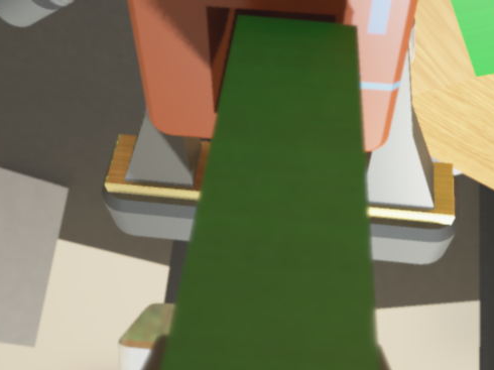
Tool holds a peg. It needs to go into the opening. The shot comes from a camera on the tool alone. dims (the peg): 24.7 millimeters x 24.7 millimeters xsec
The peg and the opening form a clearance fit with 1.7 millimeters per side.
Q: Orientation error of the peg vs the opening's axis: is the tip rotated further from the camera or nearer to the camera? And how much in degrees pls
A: further, 1.5°
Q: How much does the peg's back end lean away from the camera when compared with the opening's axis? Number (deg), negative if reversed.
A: -1.5
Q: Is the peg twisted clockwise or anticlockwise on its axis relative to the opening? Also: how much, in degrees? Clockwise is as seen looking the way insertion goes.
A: clockwise, 2.3°
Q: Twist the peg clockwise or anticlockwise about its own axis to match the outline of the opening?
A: anticlockwise
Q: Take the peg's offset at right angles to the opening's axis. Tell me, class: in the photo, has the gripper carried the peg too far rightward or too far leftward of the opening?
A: It has carried it too far rightward.
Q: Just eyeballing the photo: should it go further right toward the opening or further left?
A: It should go further left.
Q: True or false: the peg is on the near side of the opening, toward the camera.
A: True
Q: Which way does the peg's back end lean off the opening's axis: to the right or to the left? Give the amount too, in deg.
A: right, 2.7°
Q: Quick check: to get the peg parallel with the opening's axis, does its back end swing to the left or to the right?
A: left
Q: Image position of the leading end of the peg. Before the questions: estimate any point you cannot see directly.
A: (292, 72)
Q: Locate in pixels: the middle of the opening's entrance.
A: (270, 68)
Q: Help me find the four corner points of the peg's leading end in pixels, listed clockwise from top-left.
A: (238, 15), (357, 25), (339, 122), (236, 114)
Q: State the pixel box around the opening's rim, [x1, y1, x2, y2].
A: [205, 5, 337, 122]
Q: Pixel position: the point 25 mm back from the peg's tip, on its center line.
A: (287, 144)
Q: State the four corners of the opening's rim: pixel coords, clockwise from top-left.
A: (205, 5), (337, 15), (325, 122), (213, 113)
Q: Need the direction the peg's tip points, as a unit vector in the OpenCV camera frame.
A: [0.07, -0.74, 0.66]
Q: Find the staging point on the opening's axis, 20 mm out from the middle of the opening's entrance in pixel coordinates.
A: (258, 122)
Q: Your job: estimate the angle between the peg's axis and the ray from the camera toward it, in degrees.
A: 32.0°
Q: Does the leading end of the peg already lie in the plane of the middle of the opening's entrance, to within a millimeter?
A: no
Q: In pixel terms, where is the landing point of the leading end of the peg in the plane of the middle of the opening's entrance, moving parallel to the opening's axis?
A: (294, 61)
